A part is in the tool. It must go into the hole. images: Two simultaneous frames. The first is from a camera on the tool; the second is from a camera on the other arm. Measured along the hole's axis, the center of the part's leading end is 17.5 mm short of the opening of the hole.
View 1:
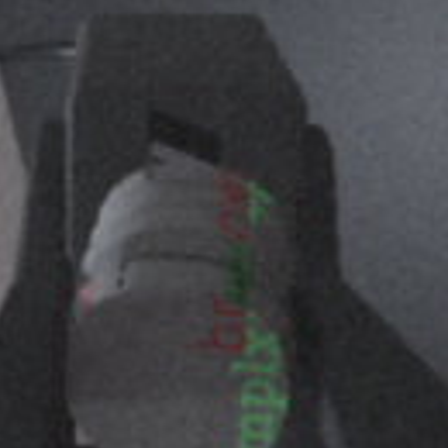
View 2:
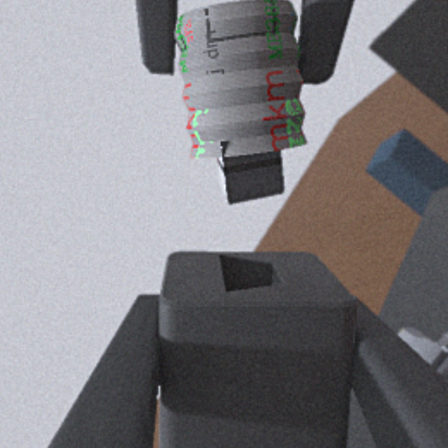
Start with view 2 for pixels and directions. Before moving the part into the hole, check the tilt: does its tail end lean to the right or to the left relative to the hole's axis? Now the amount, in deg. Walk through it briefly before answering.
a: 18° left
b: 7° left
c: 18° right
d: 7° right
Tip at [251, 191]
30 mm back along its center line: [236, 50]
If it were straight, that would be at [255, 49]
The difference has a component of 18.4 px to the left
At about 4.83 px/mm, that's 18.4 / 4.83 = 3.8 mm
Its tail end leans asin(3.8 / 30) = 7° that way, so its tip points to the right
Final answer: b
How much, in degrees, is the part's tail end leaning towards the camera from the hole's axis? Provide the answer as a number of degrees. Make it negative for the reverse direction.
1
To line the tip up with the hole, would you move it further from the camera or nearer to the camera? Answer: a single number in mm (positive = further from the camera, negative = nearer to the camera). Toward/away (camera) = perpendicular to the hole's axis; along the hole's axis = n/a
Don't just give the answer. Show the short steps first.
View 2: tip at [251, 191], hole at [250, 271]
View 1: tip at [194, 218], hole at [185, 179]
Let g be the gap along the axis, d the offset away from view 2's camera, and s the offset to the right in view 2
s ≈ -0.3 mm
In view 2 it looks 17.2 mm out along the axis: 0.95 g + 0.33 d = 17.2
In view 1 it looks 5.6 mm out along the axis: 0.43 g - 0.86 d + 0.27 s = 5.6
Solving: g = 17.4 mm, d = 2.1 mm
Final answer: -2.1
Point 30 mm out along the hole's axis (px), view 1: [201, 278]
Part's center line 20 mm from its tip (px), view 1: [185, 295]
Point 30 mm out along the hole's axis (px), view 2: [254, 134]
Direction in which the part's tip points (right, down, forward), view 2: [0.12, 0.98, 0.17]
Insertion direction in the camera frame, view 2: [-0.01, 0.99, 0.17]
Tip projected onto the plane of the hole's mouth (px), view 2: [249, 268]
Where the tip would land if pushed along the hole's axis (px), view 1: [186, 167]
